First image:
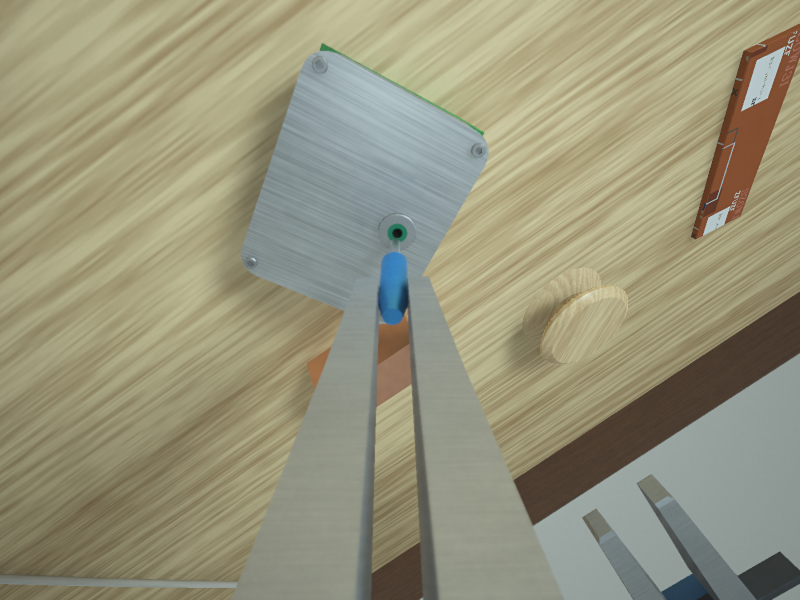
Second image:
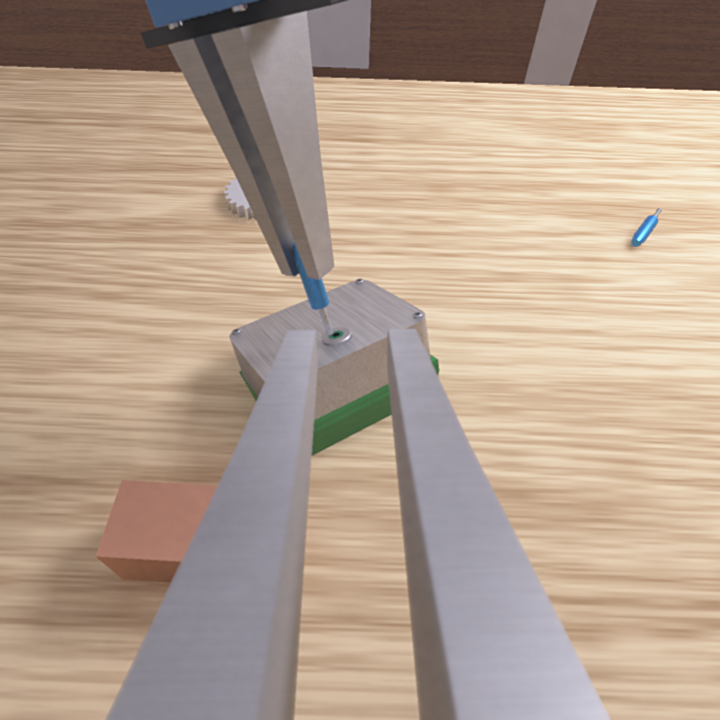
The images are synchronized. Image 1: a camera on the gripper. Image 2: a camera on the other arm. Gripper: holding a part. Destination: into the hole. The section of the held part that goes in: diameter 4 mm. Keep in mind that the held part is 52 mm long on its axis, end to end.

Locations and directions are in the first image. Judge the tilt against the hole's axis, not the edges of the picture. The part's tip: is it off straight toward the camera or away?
Toward, by 4.5°.
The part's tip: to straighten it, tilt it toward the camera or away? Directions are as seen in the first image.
Away, by 4.5°.
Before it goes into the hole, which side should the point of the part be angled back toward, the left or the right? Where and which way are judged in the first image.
It should be angled back toward the left.
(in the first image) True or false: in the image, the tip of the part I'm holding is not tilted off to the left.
True
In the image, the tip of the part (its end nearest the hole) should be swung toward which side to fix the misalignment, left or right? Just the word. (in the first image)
left
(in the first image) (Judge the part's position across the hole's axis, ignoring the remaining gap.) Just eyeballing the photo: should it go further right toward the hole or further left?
It should go further right.
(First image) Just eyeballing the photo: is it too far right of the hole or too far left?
It's too far left.
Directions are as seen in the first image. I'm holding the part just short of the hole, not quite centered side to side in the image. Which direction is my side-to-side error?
Leftward.
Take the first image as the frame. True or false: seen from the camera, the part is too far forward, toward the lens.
False
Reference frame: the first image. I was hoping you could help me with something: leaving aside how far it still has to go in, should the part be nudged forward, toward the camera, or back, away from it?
forward
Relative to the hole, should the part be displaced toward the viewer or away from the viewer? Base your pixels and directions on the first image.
Toward the viewer
